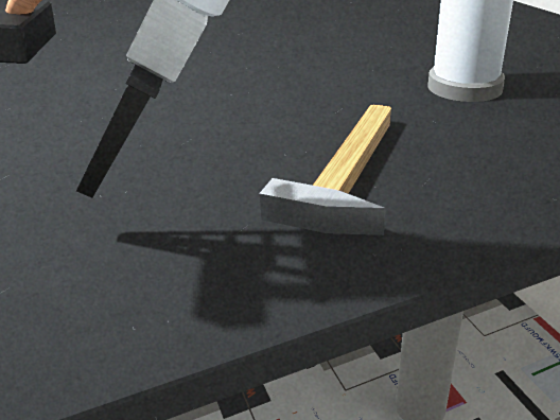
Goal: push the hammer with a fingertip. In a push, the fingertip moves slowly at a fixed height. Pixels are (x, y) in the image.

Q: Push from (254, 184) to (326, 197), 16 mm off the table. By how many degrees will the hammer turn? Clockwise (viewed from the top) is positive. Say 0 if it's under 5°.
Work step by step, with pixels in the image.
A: In the image, it goes mostly right.
The center of mass is at (317, 200).
The push's line passes through the center of mass.
Pushing right, through the center of mass, slides it with almost no turn.
Answer: 0
